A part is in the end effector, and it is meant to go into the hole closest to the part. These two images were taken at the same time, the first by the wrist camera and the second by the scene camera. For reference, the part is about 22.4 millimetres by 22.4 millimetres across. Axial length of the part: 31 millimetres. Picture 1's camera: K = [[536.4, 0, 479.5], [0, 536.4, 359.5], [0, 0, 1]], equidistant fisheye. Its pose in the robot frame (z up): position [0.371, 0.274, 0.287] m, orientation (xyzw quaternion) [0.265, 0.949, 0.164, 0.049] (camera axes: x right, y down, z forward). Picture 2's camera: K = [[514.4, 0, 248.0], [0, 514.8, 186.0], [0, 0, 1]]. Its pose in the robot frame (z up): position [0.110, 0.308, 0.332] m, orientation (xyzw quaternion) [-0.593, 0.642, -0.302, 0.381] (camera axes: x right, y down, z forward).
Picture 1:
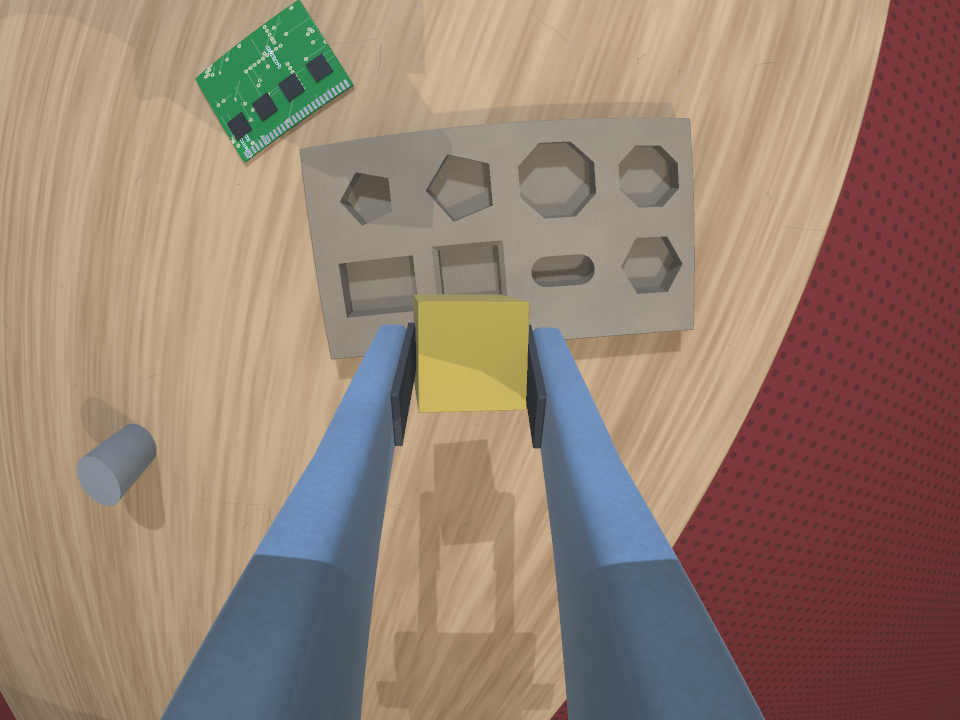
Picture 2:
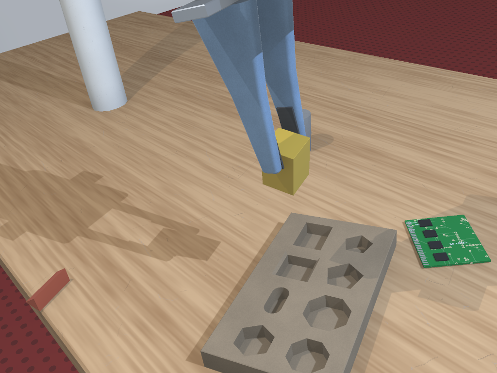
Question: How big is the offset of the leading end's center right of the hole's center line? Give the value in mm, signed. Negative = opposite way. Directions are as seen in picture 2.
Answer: -0.5
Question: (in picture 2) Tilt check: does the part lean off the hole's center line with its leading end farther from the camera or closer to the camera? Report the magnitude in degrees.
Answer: 12.8° farther
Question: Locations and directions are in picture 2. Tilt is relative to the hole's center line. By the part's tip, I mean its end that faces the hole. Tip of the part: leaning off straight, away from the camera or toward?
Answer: Away
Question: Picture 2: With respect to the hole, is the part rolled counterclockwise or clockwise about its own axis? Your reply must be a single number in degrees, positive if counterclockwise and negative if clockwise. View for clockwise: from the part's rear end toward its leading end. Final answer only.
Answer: -6.6
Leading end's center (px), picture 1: (457, 337)
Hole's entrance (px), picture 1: (470, 278)
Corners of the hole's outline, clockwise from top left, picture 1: (437, 251), (498, 245), (502, 304), (443, 309)
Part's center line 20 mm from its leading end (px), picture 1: (466, 349)
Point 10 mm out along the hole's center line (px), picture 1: (469, 283)
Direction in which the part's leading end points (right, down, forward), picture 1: [-0.15, -0.17, 0.97]
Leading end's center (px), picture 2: (286, 179)
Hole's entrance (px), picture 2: (296, 265)
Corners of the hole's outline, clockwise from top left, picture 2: (287, 252), (316, 258), (305, 279), (275, 272)
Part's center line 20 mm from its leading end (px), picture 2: (285, 156)
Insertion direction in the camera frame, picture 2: [0.13, 0.84, 0.53]
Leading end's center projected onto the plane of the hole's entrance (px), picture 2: (295, 263)
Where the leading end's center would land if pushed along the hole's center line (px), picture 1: (465, 282)
